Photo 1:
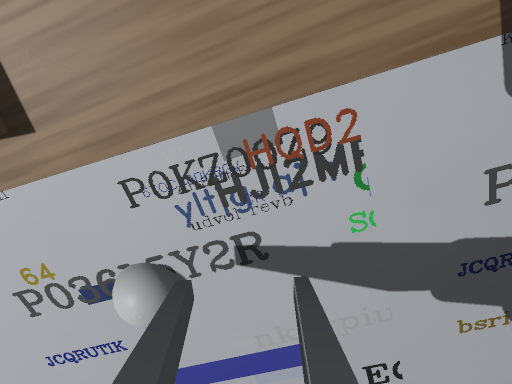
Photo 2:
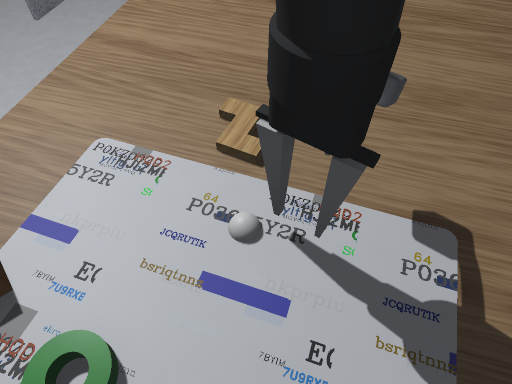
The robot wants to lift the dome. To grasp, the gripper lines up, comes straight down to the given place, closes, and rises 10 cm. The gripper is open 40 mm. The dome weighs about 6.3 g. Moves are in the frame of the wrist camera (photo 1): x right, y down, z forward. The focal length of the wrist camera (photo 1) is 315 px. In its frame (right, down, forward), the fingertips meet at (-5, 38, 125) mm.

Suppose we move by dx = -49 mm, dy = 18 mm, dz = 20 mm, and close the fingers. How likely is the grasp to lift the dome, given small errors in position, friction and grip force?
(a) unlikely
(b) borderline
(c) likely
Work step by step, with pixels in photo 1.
Open fingertips: (96, 314) and (182, 312)
Their height above the table: 14 mm
Way in: clear.
The fingers overlap it by 3 mm from their tips.
They meet a corner or a slope.
That's too steep for friction to hold.
Answer: a

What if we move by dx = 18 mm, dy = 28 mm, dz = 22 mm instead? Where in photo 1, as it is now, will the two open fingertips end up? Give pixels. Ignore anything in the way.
(241, 333) and (326, 331)
